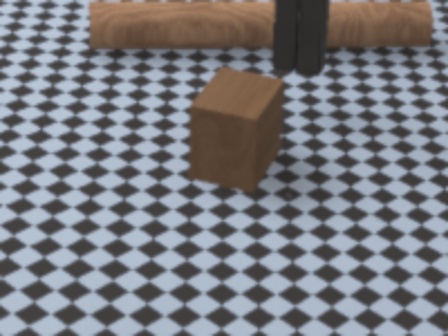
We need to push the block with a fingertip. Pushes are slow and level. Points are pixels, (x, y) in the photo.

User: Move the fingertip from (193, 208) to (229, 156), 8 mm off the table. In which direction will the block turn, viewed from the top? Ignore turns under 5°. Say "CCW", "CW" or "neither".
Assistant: neither

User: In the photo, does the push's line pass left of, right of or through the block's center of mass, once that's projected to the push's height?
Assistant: Through it

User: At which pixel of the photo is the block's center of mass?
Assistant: (236, 128)

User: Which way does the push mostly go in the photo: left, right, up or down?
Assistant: up
